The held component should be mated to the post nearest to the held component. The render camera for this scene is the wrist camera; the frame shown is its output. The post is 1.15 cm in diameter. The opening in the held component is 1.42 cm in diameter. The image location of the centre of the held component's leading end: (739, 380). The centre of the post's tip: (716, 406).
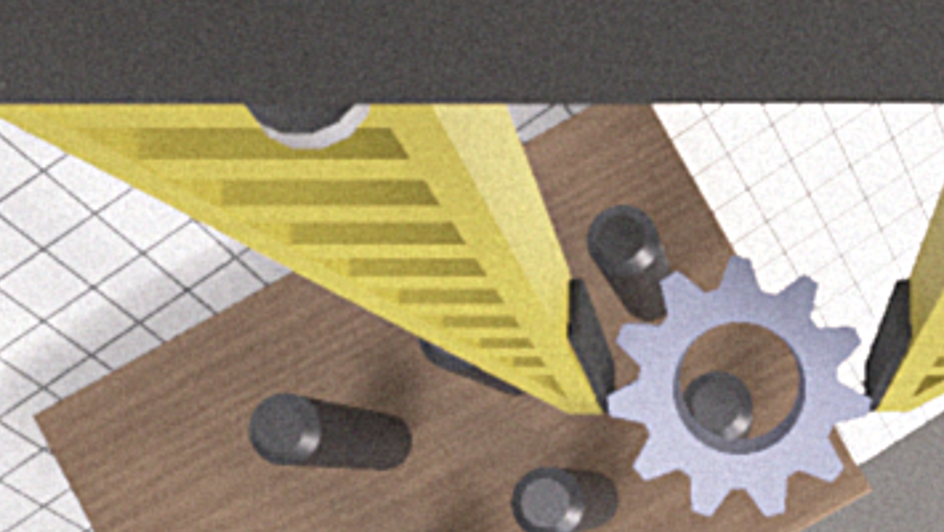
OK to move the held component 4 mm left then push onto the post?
No. Swing the held component's tail end 8° toward the top of the picture, pivoting on its leading end. Then make that move, and guide it straight on.
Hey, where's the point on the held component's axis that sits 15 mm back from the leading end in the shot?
(739, 387)
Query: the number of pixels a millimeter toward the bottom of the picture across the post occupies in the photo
6.4
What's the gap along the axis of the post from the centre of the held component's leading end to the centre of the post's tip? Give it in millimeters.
Unclear from nearly end-on: probably 38 to 59 mm. A side view would help.
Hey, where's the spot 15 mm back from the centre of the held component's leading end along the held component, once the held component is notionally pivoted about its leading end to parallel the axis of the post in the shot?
(738, 368)
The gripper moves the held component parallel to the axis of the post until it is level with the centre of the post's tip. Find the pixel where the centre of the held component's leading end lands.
(741, 405)
